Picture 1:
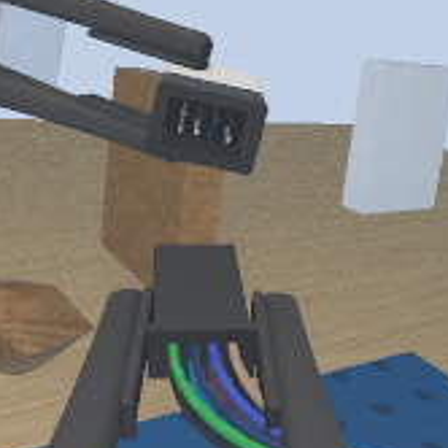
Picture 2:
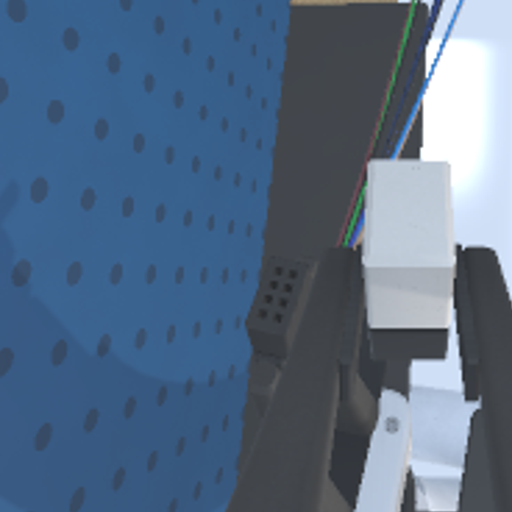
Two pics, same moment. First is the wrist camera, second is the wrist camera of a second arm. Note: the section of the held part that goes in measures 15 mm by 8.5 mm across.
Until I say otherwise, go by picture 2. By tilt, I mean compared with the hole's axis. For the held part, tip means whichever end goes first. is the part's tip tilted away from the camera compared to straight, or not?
no

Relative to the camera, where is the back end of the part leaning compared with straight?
Away from the camera

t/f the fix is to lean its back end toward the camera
true

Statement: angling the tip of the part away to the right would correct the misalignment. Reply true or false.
false

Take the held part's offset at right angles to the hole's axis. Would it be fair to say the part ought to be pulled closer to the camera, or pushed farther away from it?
pulled

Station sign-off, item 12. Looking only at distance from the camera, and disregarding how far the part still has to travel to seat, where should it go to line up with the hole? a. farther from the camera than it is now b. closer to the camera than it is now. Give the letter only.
b

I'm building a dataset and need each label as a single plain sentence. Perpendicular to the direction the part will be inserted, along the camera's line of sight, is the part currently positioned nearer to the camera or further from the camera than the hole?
It is positioned further from the camera.

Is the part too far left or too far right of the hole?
left
